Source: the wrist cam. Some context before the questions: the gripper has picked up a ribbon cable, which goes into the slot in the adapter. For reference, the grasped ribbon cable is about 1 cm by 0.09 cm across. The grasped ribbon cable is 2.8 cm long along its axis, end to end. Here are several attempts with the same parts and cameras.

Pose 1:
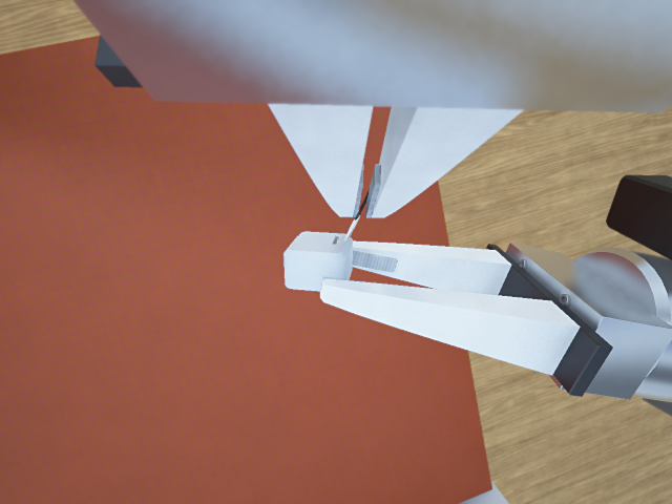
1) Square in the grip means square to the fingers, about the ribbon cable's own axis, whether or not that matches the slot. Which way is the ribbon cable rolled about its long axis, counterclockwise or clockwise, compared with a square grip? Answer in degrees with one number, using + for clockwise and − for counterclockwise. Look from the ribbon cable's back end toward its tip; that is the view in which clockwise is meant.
14.4
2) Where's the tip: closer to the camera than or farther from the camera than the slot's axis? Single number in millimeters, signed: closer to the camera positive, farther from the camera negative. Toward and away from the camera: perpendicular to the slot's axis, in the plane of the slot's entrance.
2.3
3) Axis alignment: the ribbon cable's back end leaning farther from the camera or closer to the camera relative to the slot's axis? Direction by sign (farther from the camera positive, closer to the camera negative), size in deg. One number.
-3.3
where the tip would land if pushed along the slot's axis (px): (347, 241)

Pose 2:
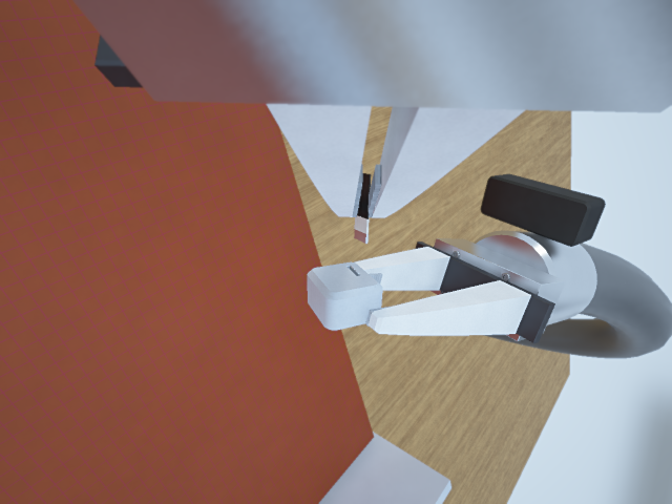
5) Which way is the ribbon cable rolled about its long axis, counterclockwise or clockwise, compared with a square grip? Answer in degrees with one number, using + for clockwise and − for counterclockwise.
-26.9
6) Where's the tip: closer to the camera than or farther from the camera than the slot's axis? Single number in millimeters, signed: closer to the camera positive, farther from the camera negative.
3.1
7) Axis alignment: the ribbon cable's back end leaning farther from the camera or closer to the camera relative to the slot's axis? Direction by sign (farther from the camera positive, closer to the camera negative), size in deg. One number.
6.7
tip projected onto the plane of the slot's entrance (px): (358, 273)

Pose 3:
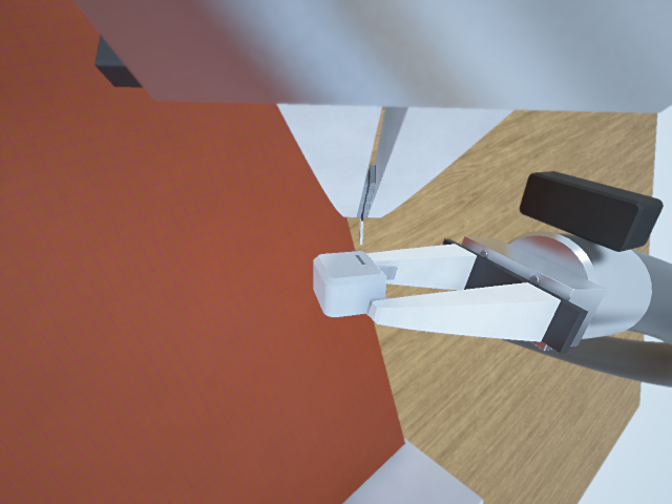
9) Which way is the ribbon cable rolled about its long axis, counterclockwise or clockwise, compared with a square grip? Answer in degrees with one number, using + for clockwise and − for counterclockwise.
0.0
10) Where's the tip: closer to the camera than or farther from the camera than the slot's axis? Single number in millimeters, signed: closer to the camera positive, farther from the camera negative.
0.1
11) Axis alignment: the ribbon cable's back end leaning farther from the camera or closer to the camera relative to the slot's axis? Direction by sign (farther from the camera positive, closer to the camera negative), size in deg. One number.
0.0
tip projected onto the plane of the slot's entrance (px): (359, 259)

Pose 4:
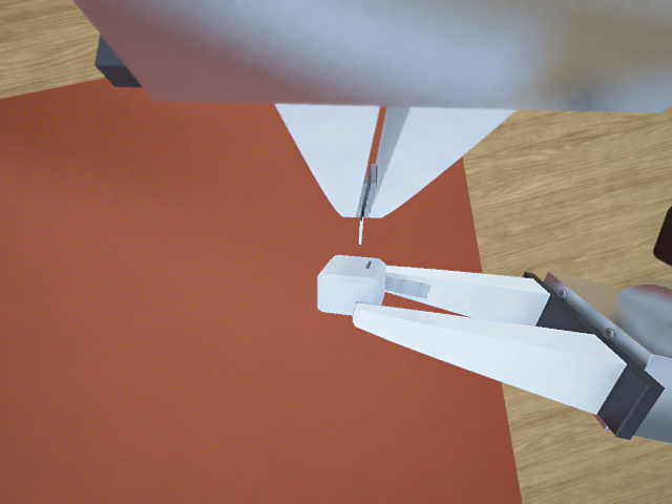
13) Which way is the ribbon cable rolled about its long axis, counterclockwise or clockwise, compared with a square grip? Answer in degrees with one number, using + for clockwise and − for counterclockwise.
5.4
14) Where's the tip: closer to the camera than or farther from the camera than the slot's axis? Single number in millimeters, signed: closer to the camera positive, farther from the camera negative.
1.2
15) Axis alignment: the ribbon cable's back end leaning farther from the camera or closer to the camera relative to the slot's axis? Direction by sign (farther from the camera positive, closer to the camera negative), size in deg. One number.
-4.3
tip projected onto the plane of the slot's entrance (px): (360, 264)

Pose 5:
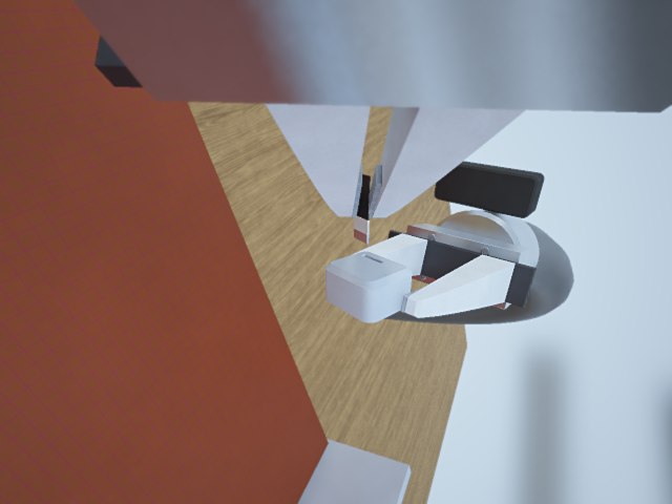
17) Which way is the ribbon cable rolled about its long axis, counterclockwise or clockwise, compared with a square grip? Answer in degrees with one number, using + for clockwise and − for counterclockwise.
-30.6
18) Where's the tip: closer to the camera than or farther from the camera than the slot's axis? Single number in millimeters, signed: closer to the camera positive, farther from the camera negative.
-3.6
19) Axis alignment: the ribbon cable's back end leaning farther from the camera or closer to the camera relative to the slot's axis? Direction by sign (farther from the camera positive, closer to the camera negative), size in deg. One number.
0.0
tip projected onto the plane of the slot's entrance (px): (360, 255)

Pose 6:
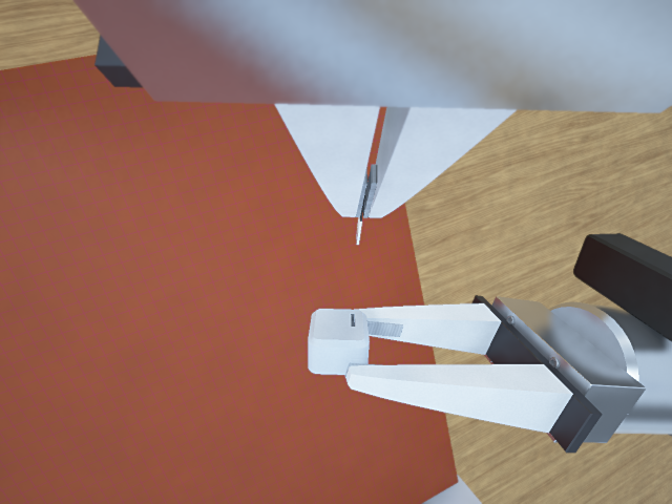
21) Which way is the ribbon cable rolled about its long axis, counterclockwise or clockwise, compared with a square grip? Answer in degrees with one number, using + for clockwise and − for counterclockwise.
0.0
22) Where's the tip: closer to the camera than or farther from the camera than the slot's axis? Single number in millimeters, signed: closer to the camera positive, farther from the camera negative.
-3.3
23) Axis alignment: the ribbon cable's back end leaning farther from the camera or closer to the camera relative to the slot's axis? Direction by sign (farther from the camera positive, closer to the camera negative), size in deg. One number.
-0.1
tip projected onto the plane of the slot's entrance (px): (353, 315)

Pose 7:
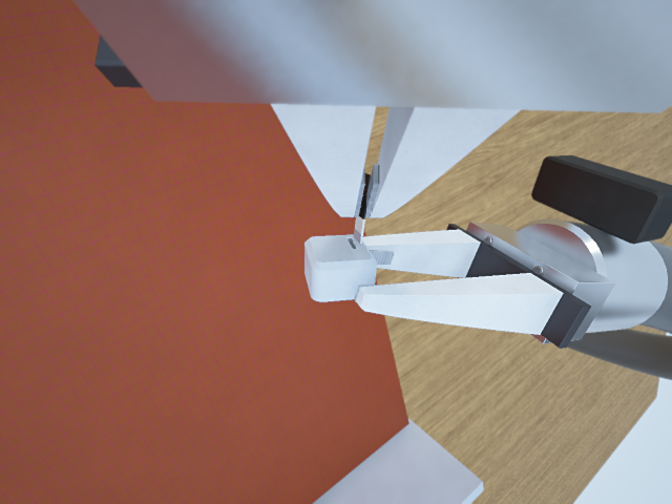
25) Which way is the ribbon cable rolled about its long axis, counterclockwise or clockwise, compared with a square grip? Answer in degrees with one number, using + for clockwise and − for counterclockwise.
-13.8
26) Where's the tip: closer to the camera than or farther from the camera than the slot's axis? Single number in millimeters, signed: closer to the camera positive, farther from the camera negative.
-0.9
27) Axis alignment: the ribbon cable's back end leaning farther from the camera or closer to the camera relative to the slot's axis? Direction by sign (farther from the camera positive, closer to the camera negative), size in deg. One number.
9.7
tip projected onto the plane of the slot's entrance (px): (357, 242)

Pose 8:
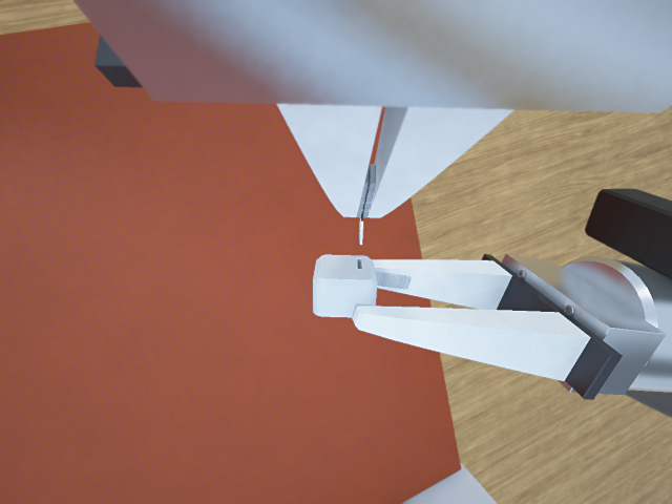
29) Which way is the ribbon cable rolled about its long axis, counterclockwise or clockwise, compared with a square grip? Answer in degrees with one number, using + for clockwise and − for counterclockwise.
0.0
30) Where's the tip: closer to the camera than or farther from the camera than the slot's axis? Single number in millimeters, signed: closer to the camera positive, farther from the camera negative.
0.0
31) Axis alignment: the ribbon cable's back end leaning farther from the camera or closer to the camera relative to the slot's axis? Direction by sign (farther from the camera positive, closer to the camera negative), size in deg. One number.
0.0
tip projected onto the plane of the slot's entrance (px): (359, 263)
